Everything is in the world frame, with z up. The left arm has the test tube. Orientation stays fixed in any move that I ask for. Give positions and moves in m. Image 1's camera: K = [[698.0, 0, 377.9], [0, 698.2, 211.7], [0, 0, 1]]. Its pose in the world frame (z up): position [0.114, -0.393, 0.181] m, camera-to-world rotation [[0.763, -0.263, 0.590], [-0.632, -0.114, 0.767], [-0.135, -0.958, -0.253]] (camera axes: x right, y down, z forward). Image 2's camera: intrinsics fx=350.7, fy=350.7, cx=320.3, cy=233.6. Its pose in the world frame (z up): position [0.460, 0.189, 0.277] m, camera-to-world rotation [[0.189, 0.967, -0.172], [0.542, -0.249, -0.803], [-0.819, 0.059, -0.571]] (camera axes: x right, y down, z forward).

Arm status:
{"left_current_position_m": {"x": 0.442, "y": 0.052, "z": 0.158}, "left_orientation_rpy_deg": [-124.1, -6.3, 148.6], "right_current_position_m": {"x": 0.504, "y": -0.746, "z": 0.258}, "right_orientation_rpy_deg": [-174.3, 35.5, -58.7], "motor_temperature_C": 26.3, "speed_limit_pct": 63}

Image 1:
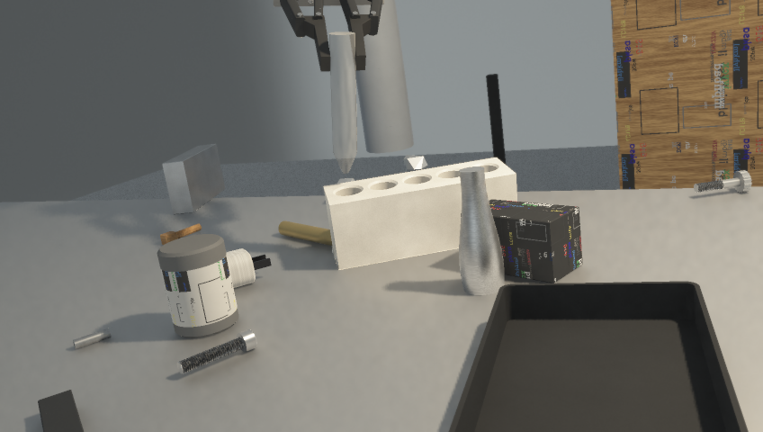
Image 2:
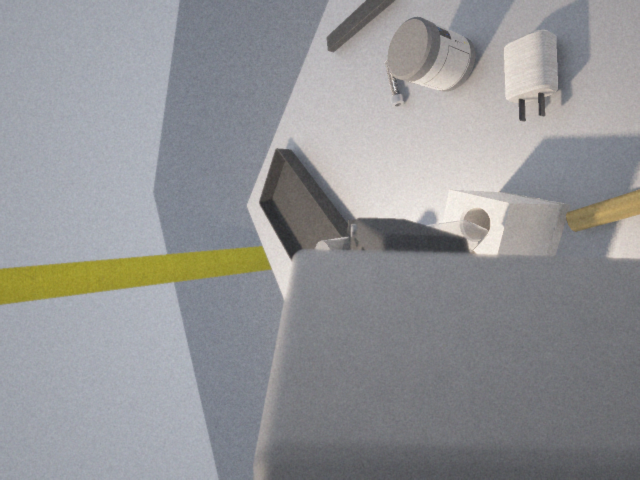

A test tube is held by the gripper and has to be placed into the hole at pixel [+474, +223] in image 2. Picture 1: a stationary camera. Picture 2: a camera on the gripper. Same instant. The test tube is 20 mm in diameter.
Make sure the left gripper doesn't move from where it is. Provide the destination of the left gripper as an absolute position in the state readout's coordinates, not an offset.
{"x": 0.442, "y": 0.052, "z": 0.158}
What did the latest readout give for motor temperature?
26.3 C
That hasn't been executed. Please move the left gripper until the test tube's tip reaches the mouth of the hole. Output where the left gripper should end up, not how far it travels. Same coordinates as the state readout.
{"x": 0.433, "y": 0.040, "z": 0.146}
